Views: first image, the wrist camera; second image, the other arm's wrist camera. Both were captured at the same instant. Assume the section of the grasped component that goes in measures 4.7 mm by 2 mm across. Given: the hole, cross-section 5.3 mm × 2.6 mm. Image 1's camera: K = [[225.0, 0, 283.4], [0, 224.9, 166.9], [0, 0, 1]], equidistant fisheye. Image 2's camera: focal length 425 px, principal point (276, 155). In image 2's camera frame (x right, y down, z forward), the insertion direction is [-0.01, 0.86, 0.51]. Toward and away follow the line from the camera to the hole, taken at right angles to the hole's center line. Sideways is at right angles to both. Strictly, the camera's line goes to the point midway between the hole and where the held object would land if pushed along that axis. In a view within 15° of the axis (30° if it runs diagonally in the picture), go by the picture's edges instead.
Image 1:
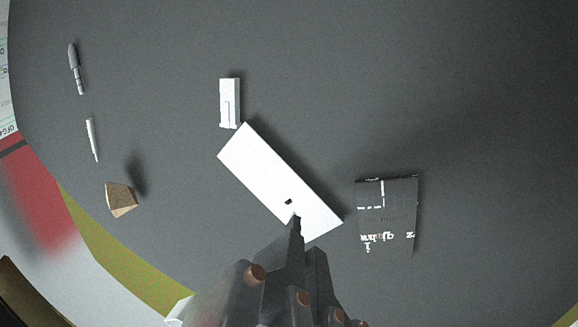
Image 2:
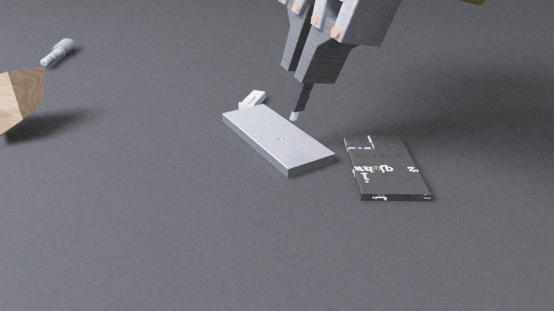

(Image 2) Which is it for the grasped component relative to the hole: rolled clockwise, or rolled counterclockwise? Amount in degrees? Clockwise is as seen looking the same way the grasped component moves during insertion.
Unclear from this view: somewhere between 2° counterclockwise and 35° counterclockwise. I'd look again from closer, or from another side.
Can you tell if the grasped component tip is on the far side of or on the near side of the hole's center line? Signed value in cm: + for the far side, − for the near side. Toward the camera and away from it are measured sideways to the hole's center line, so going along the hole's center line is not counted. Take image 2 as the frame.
0.04
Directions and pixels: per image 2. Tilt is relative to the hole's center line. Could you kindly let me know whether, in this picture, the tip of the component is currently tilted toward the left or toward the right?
The tip is tilted toward the left.
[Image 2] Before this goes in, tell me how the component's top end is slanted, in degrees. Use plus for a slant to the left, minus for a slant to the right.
-16°
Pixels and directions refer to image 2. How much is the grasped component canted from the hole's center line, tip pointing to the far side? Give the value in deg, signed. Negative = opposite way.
1
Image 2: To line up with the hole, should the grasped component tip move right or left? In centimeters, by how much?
0.63 cm left
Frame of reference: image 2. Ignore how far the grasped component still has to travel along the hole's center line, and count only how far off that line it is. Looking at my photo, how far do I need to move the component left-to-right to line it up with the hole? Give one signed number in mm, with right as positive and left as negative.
-6.3 mm
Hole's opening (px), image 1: (288, 202)
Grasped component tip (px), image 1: (293, 214)
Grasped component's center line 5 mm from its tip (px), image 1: (293, 220)
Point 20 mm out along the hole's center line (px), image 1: (276, 224)
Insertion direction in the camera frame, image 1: [0.32, -0.43, 0.85]
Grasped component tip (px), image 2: (293, 119)
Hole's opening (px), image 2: (281, 138)
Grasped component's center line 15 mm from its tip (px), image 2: (301, 95)
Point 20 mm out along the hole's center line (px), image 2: (282, 105)
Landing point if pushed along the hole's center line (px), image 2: (292, 138)
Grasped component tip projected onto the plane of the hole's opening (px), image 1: (299, 201)
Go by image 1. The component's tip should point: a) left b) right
b
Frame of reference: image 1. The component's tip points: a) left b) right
a
